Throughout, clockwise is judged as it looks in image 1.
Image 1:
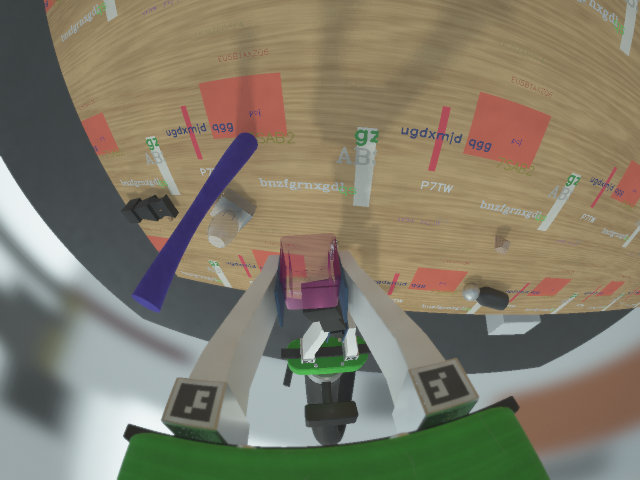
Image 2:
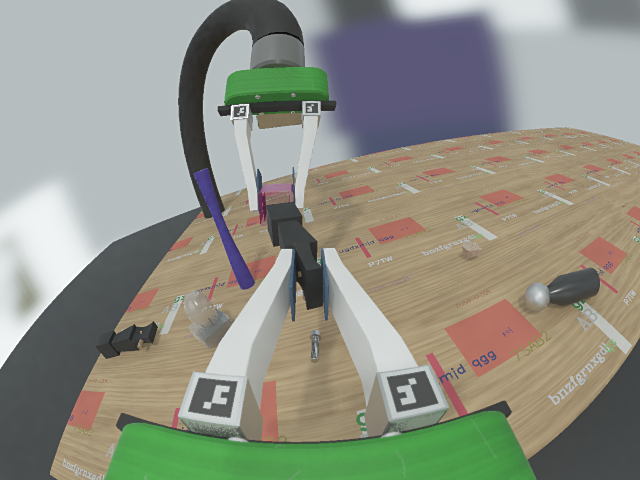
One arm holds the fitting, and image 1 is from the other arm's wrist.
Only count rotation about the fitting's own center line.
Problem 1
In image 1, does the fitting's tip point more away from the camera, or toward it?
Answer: toward
